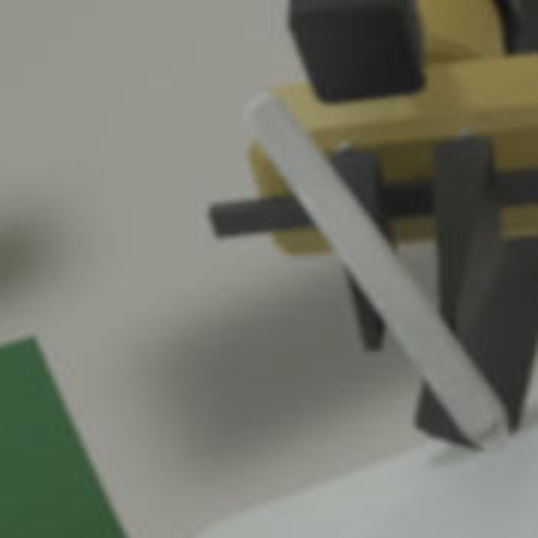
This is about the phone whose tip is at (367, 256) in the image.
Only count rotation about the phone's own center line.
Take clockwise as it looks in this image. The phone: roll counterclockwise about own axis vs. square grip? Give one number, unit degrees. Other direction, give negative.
31
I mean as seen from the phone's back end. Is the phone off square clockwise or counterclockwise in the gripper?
Clockwise
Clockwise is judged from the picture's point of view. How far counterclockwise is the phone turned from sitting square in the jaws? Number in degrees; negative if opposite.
31
